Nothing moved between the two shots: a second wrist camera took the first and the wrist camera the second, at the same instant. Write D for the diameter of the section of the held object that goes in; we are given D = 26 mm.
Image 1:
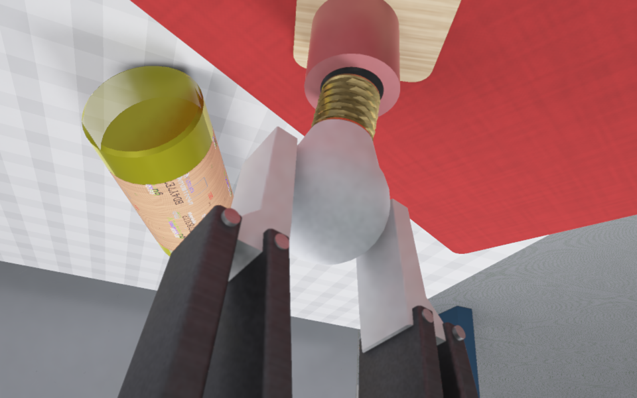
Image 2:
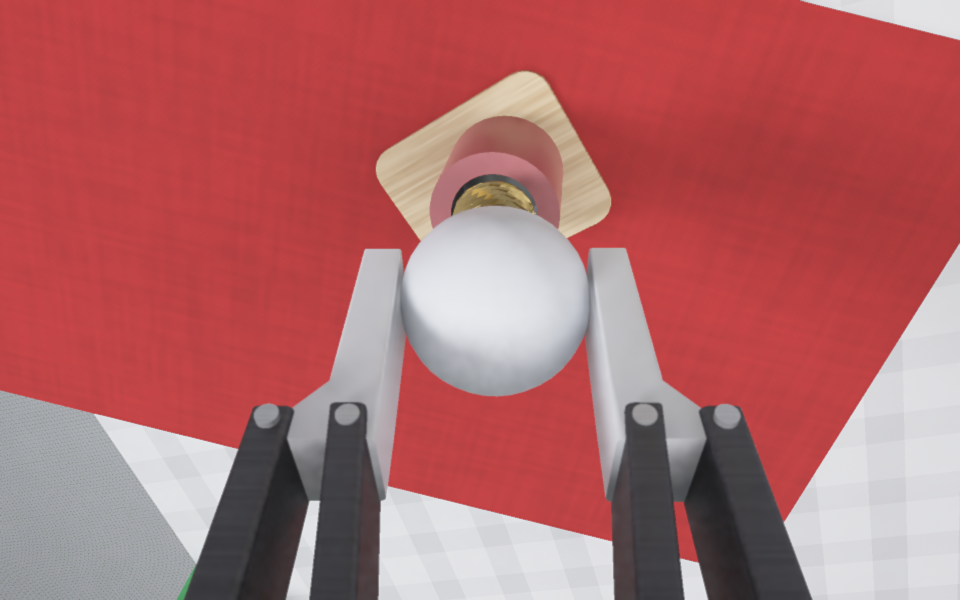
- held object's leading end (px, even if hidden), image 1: (350, 95)
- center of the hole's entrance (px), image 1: (351, 90)
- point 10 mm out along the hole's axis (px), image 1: (350, 108)
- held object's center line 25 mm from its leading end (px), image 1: (340, 140)
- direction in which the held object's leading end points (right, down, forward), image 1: [0.19, -0.83, 0.53]
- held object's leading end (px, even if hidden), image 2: (494, 219)
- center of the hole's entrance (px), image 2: (494, 215)
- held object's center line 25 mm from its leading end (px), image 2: (494, 251)
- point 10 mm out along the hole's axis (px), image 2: (490, 228)
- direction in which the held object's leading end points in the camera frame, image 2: [0.02, -0.46, 0.89]
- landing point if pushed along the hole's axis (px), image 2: (495, 215)
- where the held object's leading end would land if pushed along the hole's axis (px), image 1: (351, 90)
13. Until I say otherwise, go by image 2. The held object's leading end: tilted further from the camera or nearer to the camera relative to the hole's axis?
further
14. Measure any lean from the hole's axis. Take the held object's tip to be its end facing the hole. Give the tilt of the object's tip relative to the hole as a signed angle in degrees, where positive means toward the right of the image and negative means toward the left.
-5.3°
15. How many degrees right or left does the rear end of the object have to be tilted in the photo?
5.3° left.
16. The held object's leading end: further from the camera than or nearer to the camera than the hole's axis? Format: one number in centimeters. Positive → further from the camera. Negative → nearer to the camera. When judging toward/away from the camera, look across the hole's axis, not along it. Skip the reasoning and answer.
-0.01
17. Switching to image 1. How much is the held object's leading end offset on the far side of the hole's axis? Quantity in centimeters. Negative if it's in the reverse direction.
-0.02
